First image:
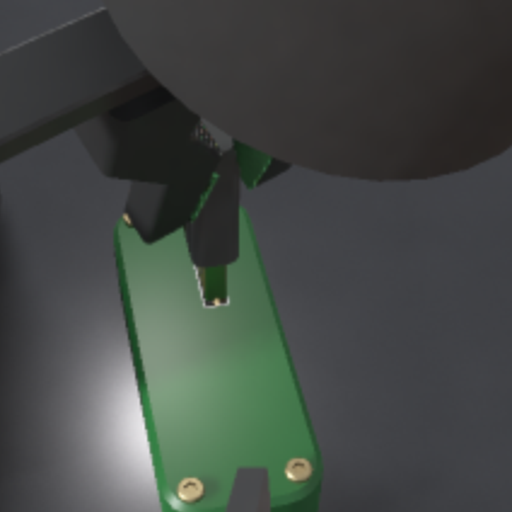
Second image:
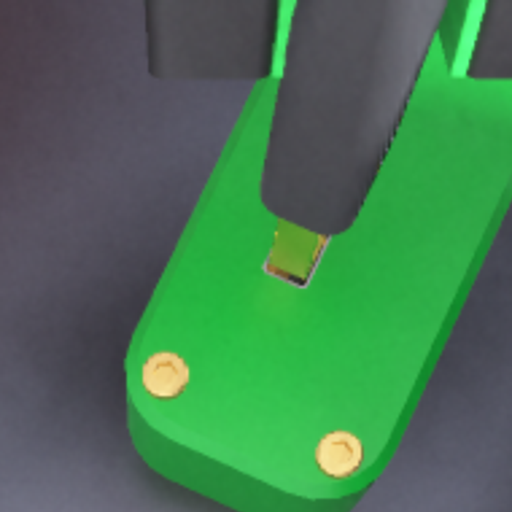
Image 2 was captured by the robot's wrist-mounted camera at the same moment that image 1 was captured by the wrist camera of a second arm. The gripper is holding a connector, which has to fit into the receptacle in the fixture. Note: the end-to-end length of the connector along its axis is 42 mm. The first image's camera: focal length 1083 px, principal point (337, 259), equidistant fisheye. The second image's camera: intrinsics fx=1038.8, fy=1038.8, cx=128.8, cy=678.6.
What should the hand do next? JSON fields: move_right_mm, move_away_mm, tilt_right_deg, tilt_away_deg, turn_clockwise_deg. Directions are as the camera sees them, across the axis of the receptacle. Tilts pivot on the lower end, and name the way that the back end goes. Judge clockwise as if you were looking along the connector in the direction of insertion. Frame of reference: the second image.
{"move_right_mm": 0.0, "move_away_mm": 0.1, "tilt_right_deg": 0, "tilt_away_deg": 0, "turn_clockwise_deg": 0}

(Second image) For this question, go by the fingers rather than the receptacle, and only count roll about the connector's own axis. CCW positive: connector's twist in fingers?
-25°

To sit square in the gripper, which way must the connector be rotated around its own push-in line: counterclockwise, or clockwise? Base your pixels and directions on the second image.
It must be rotated counterclockwise, by 25 degrees.
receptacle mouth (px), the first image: (211, 283)
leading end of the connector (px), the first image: (211, 279)
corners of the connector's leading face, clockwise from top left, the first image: (195, 260), (216, 257), (226, 299), (205, 302)
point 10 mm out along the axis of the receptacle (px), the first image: (210, 251)
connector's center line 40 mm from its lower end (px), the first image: (209, 138)
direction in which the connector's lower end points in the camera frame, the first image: [-0.08, 0.67, 0.74]
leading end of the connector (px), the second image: (309, 224)
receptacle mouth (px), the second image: (307, 229)
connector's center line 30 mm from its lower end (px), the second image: (366, 29)
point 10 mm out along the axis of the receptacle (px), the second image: (323, 178)
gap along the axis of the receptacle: 1.2 mm
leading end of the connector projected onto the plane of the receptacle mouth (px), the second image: (307, 230)
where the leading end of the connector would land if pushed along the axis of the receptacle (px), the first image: (211, 283)

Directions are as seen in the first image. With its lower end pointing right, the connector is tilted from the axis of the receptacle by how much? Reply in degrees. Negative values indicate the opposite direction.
0
